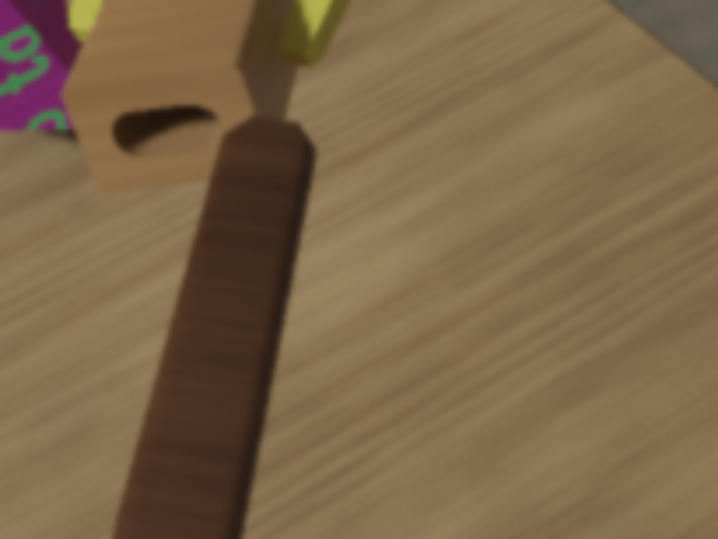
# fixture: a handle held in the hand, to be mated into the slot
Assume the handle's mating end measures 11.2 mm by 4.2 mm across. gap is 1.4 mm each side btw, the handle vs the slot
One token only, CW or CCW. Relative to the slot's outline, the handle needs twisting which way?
CCW
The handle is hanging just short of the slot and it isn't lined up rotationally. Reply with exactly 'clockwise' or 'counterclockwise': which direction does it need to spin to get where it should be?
counterclockwise
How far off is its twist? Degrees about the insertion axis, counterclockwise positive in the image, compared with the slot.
-18
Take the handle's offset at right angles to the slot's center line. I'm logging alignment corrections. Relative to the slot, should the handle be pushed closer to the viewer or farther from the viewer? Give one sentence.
It should be pushed farther from the viewer.
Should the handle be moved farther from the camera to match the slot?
Yes
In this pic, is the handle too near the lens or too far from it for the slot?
Too near
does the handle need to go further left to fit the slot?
yes
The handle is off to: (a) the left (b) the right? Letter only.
b
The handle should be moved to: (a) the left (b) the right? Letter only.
a
